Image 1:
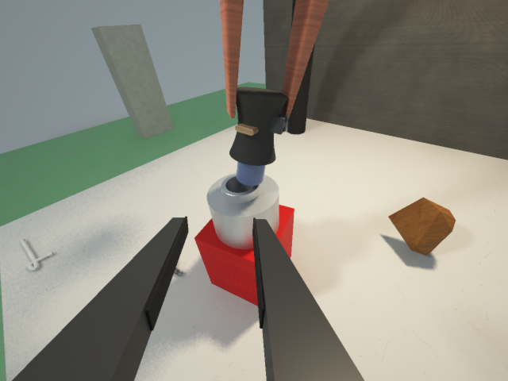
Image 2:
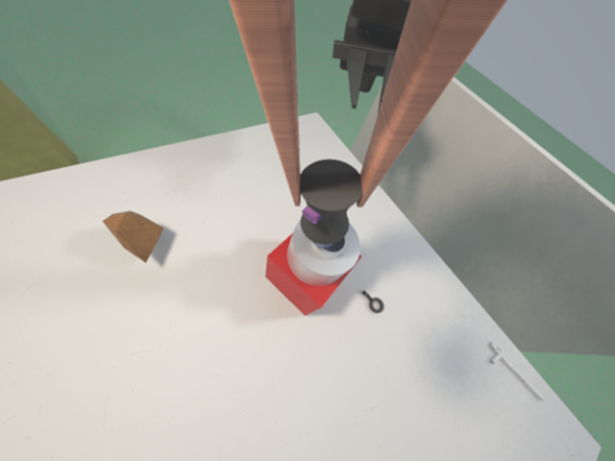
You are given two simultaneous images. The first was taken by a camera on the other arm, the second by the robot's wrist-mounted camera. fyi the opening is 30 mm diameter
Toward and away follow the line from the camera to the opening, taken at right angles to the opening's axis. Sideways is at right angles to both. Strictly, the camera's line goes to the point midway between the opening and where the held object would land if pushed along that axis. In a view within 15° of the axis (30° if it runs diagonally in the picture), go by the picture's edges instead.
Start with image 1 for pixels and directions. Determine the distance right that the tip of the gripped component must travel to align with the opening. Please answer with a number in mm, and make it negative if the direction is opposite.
-10.4
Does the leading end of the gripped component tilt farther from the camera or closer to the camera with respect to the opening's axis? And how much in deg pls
Closer, 2 degrees
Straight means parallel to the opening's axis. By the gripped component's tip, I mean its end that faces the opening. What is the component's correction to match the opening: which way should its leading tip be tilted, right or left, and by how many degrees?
Right, 11 degrees
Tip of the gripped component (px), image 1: (249, 178)
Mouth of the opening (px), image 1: (240, 183)
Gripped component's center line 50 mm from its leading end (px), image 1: (255, 130)
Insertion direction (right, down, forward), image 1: [0.07, 0.79, 0.61]
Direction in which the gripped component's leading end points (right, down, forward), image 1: [-0.12, 0.82, 0.57]
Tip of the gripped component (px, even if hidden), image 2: (322, 235)
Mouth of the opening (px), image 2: (331, 238)
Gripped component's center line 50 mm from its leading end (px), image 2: (326, 208)
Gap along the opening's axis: 4.4 mm
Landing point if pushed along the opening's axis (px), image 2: (321, 237)
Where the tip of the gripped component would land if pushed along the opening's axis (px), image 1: (250, 182)
